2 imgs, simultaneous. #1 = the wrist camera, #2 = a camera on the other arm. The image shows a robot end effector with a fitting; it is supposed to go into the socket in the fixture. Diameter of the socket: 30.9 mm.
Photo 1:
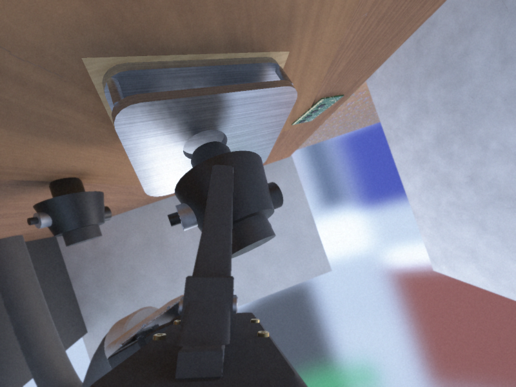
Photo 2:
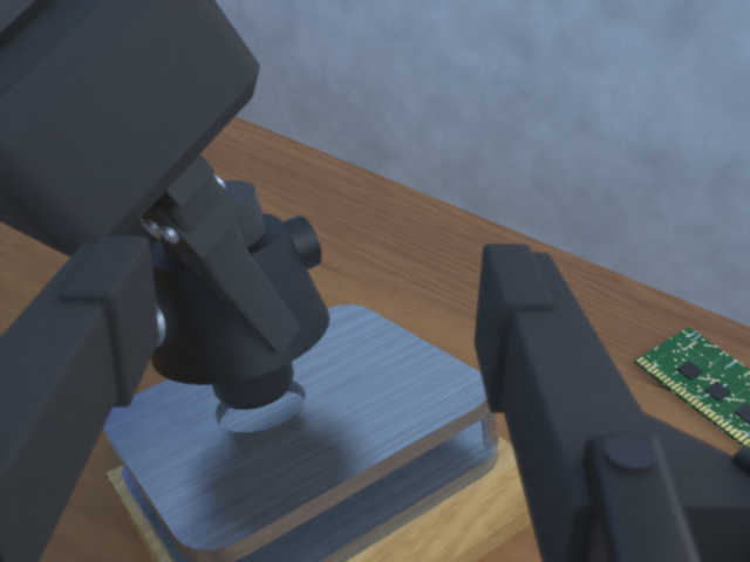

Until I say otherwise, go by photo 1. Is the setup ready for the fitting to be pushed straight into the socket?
Yes. It's lined up and straight, so push it straight in.
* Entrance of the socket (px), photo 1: [206, 146]
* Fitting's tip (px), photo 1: [209, 153]
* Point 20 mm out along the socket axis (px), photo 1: [216, 170]
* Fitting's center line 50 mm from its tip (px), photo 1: [239, 219]
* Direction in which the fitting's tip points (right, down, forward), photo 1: [-0.43, -0.85, 0.30]
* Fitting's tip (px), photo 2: [256, 388]
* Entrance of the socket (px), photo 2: [260, 403]
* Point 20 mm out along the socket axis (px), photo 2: [246, 353]
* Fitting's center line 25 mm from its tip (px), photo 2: [238, 323]
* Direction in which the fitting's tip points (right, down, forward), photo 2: [0.16, 0.89, 0.43]
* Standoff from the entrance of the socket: 6 mm
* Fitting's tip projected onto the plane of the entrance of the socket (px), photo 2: [260, 403]
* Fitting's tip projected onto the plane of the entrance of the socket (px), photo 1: [206, 146]
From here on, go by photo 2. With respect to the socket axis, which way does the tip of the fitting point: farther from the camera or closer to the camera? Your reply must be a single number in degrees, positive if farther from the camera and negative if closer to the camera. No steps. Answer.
0
